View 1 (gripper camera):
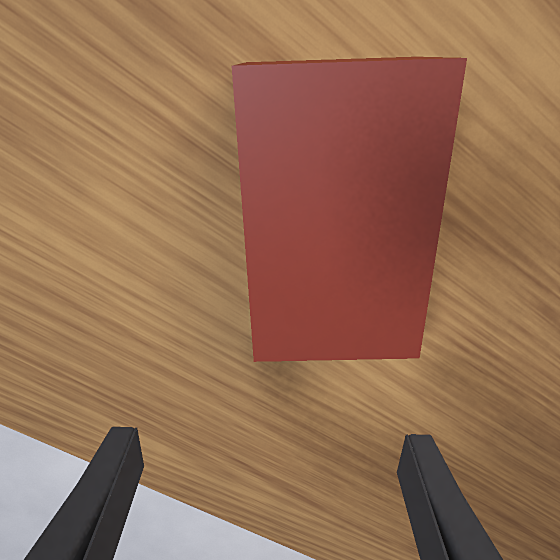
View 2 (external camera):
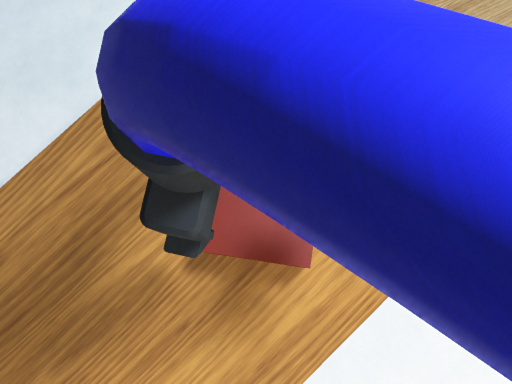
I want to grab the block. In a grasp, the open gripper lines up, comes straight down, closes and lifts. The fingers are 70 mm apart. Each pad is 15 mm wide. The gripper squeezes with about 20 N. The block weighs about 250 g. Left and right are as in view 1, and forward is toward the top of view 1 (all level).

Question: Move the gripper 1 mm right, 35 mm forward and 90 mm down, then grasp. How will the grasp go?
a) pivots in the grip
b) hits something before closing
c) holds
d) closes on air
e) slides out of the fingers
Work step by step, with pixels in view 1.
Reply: Open fingertips: (194, 212) and (361, 217)
Their height above the table: 1 mm
Way in: a finger hits the block at (382, 284).
Answer: b

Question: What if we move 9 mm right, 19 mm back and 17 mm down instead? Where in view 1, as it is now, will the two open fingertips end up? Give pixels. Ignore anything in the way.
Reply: (192, 445) and (407, 450)

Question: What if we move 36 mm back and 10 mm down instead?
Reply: (166, 497) and (378, 502)
